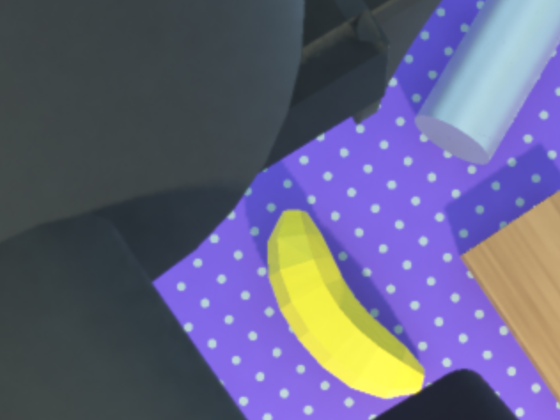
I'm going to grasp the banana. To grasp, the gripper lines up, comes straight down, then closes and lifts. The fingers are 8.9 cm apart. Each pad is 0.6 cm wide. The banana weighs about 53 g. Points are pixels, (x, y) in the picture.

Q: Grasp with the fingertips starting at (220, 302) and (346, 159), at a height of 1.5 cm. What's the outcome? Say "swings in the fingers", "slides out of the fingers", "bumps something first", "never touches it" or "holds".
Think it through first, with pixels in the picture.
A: Way in: clear.
The fingers overlap it by 0.8 cm from their tips.
They meet a corner or a slope.
That's too steep for friction to hold.
Answer: slides out of the fingers
